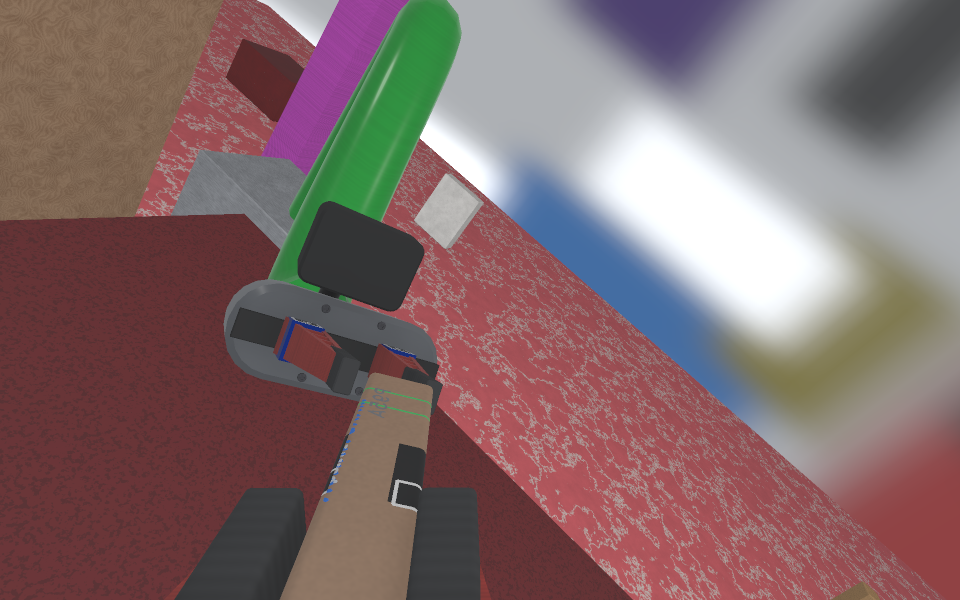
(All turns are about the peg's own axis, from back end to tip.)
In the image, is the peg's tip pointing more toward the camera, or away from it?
away

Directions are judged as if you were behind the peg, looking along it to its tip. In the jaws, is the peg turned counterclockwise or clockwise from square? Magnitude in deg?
clockwise, 15°
